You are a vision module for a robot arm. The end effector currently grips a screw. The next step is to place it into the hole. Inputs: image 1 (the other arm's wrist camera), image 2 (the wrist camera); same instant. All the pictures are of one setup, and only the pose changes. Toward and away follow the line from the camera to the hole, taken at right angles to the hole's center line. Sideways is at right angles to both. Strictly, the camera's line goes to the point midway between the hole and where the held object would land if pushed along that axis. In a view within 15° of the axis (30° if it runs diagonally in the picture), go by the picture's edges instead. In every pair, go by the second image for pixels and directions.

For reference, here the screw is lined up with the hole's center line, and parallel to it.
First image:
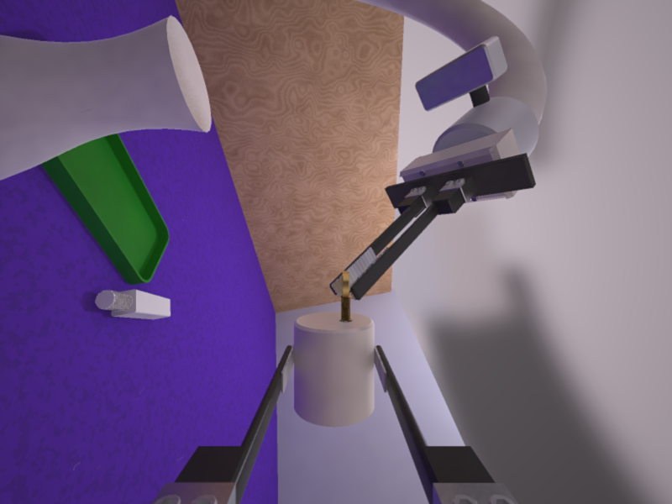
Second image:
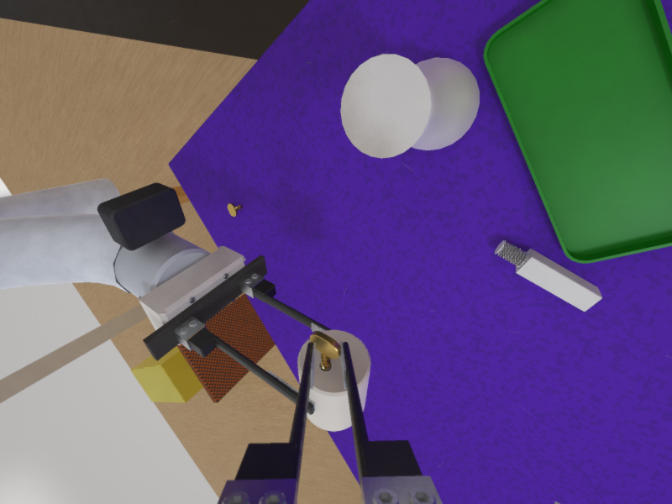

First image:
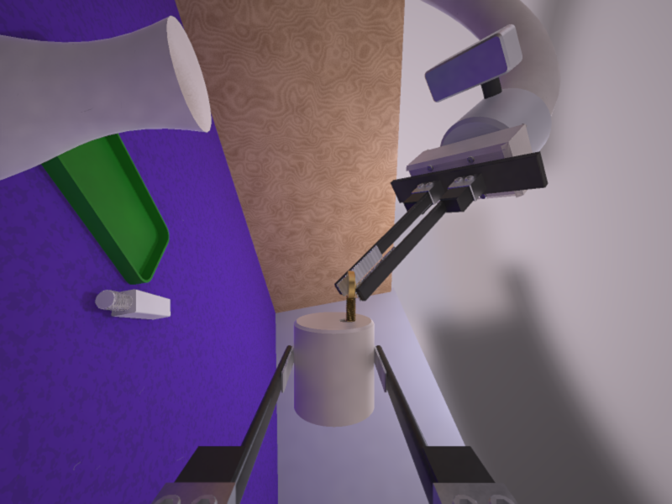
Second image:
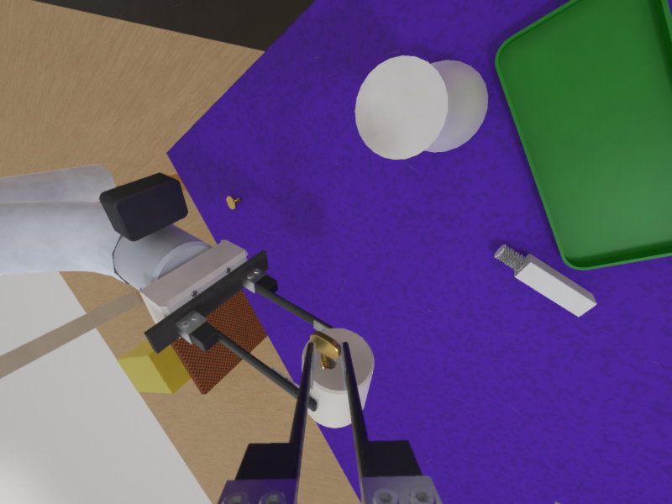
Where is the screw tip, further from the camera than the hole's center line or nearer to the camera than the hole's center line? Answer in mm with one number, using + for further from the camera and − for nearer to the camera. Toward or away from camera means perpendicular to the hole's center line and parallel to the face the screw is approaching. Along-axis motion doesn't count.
-2

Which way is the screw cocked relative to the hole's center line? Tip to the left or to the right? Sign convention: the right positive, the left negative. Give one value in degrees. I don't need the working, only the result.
3

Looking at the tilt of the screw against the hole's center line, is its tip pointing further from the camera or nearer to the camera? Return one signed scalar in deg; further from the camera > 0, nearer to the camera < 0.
-1
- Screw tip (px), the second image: (325, 365)
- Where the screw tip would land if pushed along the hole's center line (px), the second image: (325, 365)

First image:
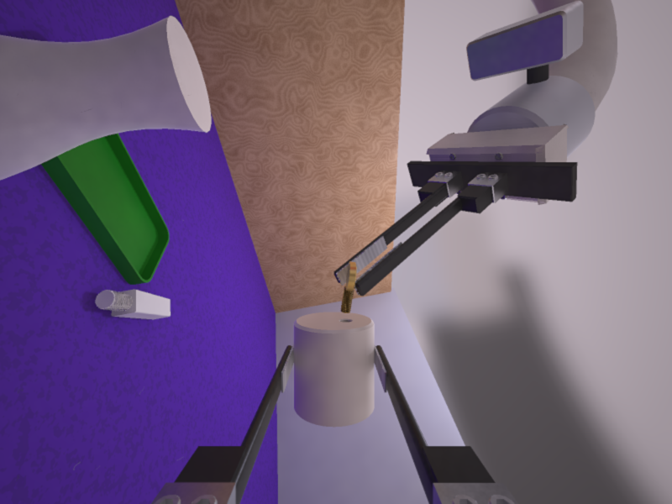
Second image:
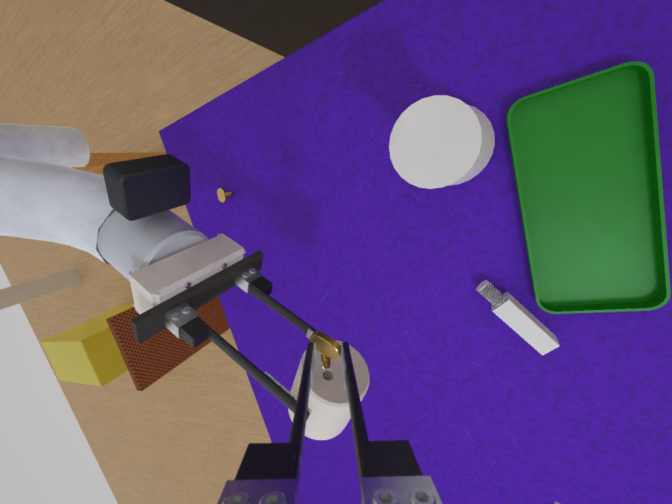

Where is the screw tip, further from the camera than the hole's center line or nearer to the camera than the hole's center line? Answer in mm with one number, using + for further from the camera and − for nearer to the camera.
1

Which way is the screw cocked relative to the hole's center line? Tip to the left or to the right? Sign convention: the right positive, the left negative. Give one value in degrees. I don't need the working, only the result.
13

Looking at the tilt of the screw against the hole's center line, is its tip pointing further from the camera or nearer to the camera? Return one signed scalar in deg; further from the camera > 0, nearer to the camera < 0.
6
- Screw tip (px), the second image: (325, 365)
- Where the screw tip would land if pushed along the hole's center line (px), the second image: (323, 370)

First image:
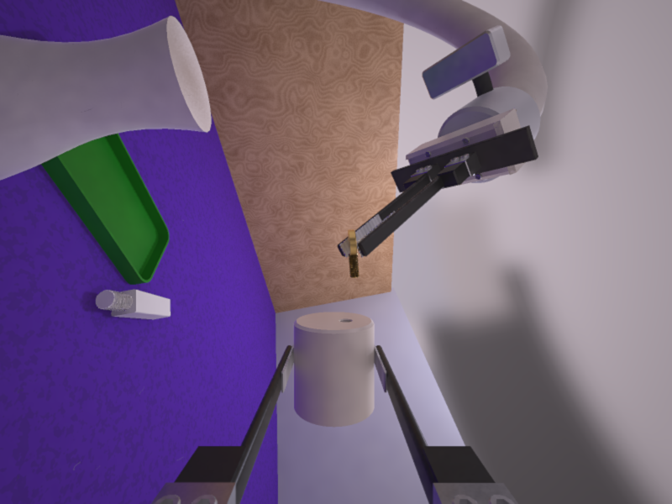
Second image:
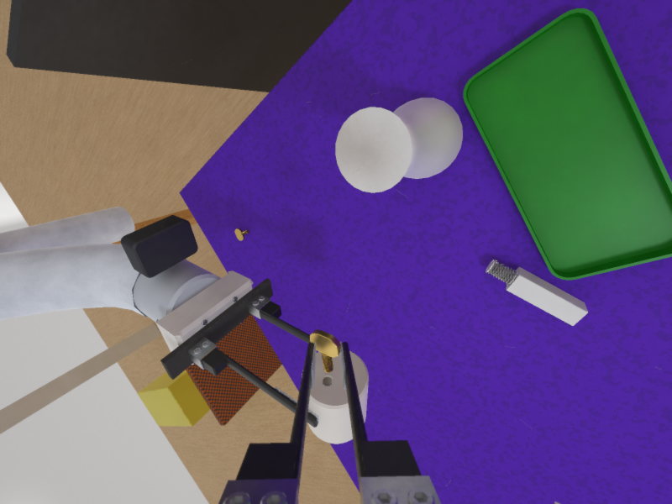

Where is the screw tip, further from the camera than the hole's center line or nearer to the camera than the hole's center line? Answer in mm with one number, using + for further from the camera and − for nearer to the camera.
-8

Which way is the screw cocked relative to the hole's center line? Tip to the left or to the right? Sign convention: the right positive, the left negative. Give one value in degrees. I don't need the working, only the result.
3

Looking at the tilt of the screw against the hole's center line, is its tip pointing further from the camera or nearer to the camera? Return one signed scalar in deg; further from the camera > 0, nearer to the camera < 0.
-8
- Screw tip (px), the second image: (328, 369)
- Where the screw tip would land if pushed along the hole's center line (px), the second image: (329, 391)

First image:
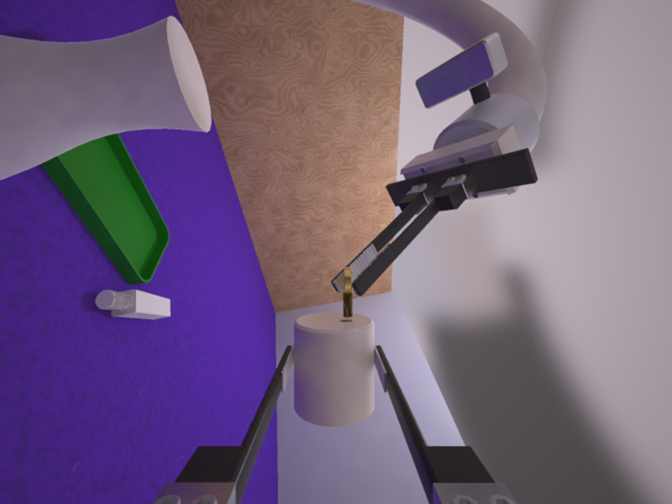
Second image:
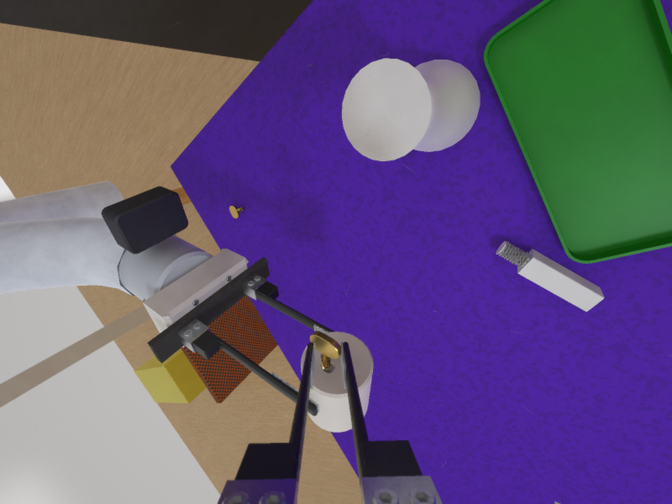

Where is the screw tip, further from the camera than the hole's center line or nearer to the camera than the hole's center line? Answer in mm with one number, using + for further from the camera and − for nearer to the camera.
0

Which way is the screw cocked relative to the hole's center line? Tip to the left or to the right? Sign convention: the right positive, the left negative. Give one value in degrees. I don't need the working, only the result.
-1

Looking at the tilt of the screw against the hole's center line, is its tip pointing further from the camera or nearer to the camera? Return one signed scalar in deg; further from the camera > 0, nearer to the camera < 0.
0
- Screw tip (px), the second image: (325, 365)
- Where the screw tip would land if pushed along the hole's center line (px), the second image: (325, 367)
